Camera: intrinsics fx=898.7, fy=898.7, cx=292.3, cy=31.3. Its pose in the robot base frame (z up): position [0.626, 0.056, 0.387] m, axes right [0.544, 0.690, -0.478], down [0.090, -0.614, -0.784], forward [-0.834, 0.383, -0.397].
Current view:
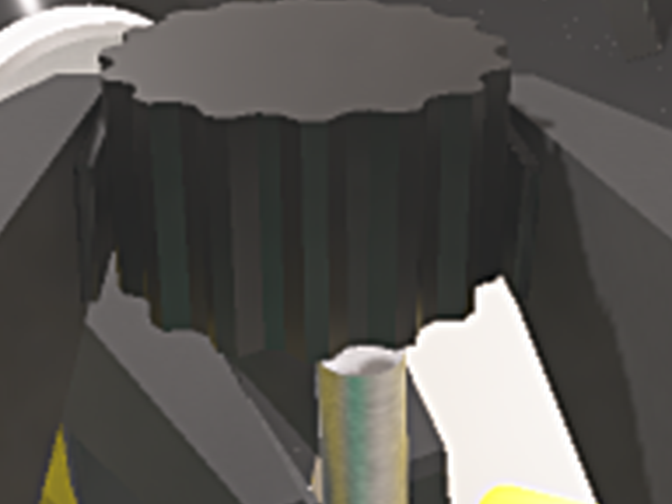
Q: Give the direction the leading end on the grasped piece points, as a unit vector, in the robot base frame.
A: [-0.13, -0.47, -0.87]

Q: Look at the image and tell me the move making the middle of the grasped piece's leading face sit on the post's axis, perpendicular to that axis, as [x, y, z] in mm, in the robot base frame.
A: [-1.3, 5.5, -2.6]

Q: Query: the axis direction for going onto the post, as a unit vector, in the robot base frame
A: [-0.12, -0.45, -0.88]

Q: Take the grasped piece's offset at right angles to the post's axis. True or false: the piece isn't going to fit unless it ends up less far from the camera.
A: False

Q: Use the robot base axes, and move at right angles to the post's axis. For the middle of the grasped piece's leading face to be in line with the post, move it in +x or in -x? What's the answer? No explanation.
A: -x

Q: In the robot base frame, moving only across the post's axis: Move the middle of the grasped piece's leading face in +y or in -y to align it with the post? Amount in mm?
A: +y, 5.5 mm

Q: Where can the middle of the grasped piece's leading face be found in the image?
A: (307, 243)

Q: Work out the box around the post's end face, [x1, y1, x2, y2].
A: [315, 321, 405, 376]

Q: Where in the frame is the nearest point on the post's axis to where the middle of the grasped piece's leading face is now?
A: (356, 215)

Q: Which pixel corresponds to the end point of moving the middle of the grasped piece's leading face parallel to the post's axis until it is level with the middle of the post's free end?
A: (313, 381)

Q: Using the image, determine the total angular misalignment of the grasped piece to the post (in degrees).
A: 1 degree
